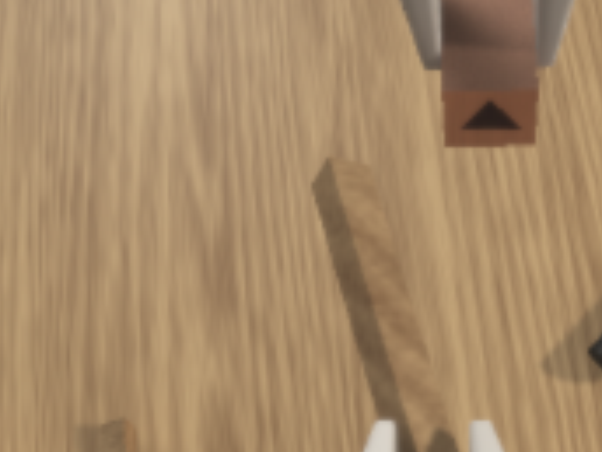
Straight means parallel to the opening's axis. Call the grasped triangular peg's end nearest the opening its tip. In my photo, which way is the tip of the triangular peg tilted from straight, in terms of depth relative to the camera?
Toward the camera
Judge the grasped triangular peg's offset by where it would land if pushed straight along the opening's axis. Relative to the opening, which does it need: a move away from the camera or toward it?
away
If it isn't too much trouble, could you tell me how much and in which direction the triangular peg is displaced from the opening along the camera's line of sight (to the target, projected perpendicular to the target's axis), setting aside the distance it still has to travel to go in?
6.8 mm toward the camera
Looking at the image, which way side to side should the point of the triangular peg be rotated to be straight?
Right
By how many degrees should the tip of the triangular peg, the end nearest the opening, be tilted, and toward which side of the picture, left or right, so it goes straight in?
16° to the right
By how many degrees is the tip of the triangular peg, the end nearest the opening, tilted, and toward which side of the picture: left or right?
16° to the left
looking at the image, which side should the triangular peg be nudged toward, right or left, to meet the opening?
right
